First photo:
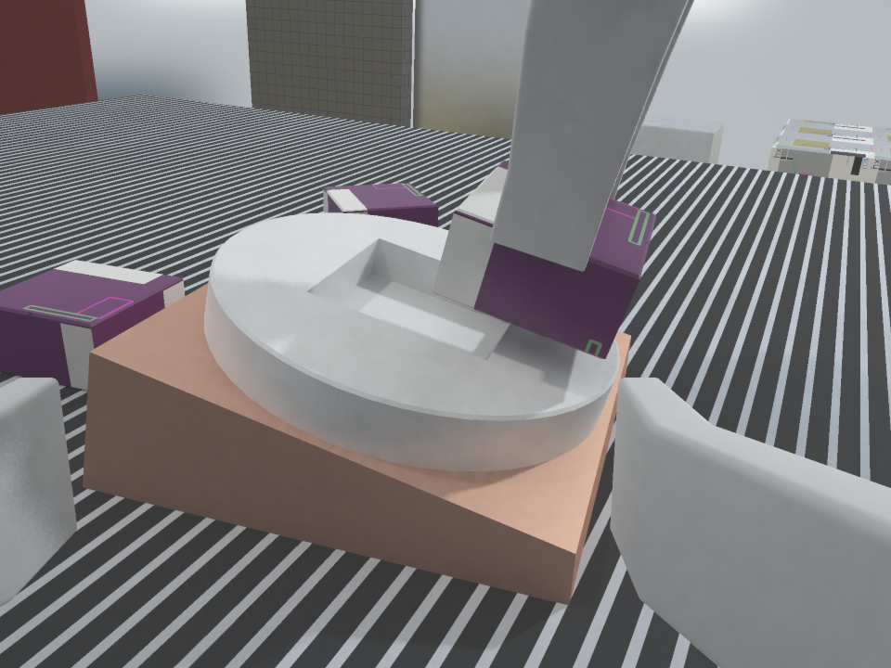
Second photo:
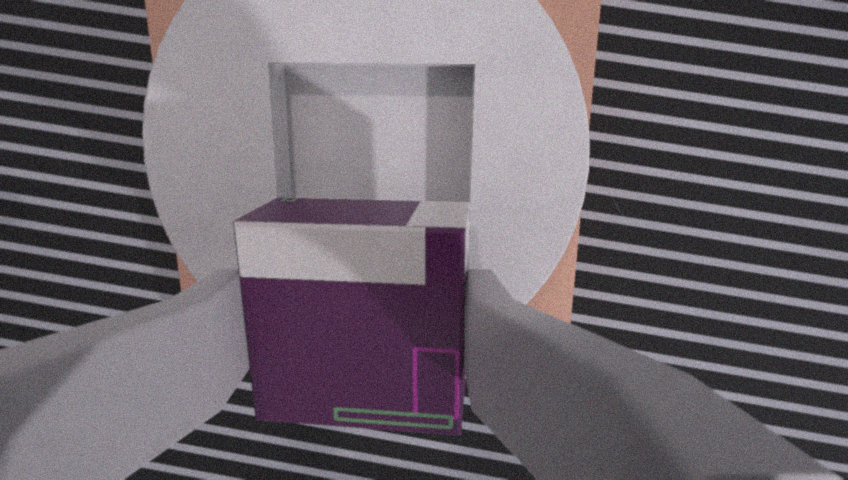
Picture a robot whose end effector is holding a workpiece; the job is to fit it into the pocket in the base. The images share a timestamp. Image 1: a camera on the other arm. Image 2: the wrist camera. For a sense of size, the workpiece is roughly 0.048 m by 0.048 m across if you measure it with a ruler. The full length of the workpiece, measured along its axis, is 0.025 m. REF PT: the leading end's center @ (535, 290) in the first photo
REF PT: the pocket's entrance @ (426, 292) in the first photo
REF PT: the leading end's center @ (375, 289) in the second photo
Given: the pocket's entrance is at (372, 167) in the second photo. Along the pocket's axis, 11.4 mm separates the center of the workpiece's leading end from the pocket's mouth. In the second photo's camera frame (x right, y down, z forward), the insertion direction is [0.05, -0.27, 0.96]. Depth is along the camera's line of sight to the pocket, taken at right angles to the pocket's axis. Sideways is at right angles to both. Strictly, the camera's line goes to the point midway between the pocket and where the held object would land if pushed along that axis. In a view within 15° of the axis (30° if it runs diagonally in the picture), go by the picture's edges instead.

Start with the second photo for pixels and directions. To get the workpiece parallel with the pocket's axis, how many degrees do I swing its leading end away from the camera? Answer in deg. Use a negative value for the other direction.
3

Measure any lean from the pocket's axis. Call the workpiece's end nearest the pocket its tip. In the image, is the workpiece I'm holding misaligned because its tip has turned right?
Yes

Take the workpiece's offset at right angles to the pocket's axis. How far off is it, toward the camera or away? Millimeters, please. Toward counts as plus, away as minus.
-25 mm

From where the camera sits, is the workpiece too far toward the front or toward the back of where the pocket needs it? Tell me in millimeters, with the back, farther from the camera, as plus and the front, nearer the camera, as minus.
+25 mm

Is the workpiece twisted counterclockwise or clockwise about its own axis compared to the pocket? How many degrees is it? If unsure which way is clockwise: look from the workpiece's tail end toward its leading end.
Counterclockwise, 1 degree
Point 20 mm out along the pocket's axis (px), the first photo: (443, 230)
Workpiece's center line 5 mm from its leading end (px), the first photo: (541, 275)
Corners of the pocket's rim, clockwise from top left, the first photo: (306, 291), (378, 238), (529, 292), (487, 360)
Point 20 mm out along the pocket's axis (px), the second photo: (359, 179)
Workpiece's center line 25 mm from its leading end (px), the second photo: (350, 334)
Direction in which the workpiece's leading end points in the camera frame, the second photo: [0.12, -0.29, 0.95]
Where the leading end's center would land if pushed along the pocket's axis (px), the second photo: (380, 275)
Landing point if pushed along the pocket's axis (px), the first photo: (524, 325)

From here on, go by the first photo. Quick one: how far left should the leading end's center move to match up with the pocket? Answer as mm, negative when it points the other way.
30

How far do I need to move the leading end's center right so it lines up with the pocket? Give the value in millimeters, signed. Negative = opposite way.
-30
